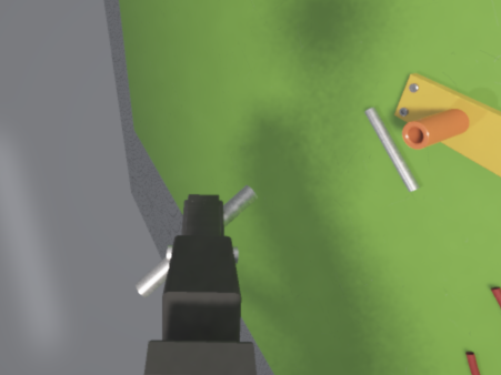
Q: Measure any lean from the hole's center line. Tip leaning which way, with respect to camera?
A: Toward the camera.
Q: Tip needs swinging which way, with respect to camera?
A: Away from the camera.
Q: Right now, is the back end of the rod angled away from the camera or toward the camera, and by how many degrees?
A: Away from the camera, 18 degrees
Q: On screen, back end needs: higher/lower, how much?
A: Higher, 22°
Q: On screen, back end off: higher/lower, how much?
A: Lower, 22°
